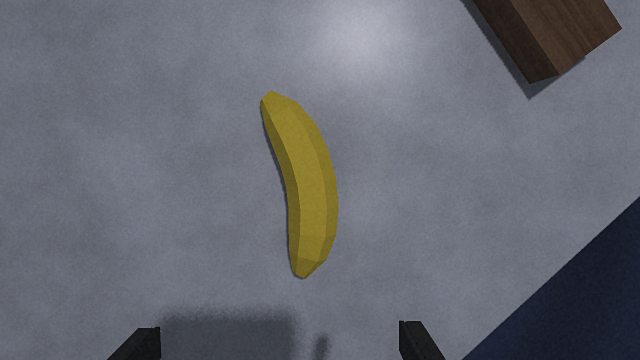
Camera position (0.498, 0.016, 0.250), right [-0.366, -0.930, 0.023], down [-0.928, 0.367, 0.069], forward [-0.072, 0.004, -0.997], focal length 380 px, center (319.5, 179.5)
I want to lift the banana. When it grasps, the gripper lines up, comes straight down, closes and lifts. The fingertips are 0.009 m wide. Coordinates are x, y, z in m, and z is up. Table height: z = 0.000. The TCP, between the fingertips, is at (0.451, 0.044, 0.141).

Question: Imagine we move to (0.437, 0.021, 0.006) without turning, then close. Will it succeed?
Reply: Yes

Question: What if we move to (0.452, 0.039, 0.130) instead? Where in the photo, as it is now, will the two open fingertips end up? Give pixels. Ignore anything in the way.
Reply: (189, 316) and (404, 311)

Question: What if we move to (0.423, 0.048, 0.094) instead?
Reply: (224, 349) and (389, 344)

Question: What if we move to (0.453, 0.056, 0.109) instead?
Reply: (162, 305) and (347, 300)
